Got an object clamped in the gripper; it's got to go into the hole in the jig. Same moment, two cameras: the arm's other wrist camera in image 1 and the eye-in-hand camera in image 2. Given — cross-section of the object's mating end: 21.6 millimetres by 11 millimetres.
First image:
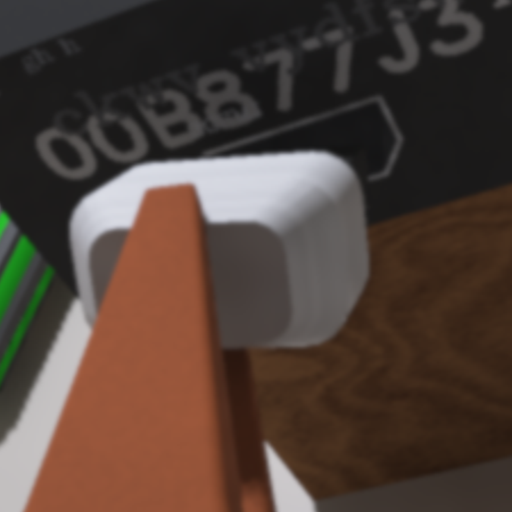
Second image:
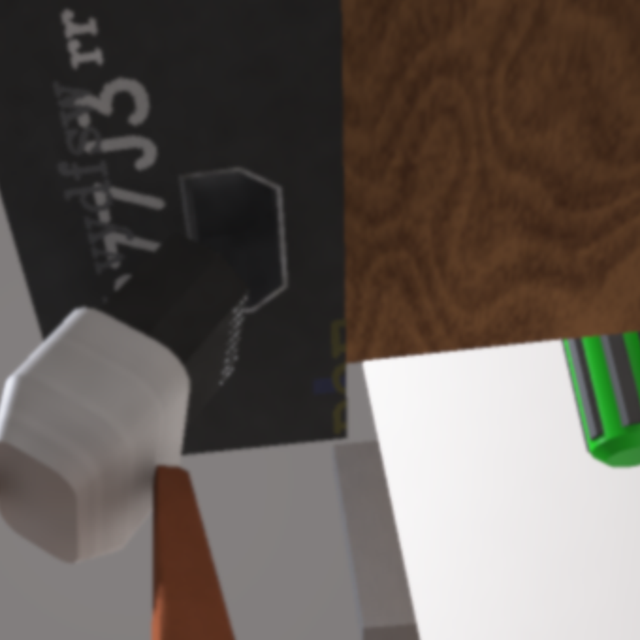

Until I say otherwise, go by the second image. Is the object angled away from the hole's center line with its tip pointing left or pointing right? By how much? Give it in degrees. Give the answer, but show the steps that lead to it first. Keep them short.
Tip at x=205, y=311
30 mm back along its center line: x=66, y=469
If it were straight, that would be at x=216, y=490
The difference has a component of 150.0 px left
At about 8.95 px/mm, that's 150.0 / 8.95 = 16.8 mm
Its rear end leans asin(16.8 / 30) = 34° that way, so its tip points right
Answer: Right, 34°
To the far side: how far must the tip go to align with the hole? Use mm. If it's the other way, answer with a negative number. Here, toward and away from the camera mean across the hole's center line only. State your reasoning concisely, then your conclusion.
The second image: tip at x=205, y=311, hole at x=236, y=244
The first image: tip at x=277, y=196, hole at x=309, y=159
Let g be the gap along the axis, d the offset away from the second image's camera, and s the offset to the right in the second image
s ≈ -4.7 mm
In the second image it looks 7.8 mm out along the axis: 0.6 g + 0.8 d + 0.02 s = 7.8
In the first image it looks -3.8 mm across the axis (right is positive): -0.94 d + 0.34 s = -3.8
Solving: g = 10.0 mm, d = 2.3 mm
Answer: -2.3
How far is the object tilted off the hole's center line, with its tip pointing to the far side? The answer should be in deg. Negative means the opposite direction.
-1
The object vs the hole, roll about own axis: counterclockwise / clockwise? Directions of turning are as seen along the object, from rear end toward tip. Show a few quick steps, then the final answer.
Across its tip, its midline runs from x=169, y=292 to x=242, y=330
Matched to the hole, that would run from x=169, y=300 to x=242, y=322
So it's rolled about 13° clockwise
Answer: Clockwise
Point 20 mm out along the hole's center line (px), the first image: x=312, y=281
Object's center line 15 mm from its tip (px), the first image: x=245, y=228
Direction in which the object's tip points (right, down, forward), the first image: [0.23, -0.29, 0.93]
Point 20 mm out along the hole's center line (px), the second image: x=246, y=346
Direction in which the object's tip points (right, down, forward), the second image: [0.56, -0.68, 0.48]
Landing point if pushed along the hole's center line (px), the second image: x=202, y=262
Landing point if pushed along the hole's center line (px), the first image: x=278, y=138
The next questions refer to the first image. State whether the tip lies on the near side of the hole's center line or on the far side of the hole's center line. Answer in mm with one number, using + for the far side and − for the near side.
-3.5
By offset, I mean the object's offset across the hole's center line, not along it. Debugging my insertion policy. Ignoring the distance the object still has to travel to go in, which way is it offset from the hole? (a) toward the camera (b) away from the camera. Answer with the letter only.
a
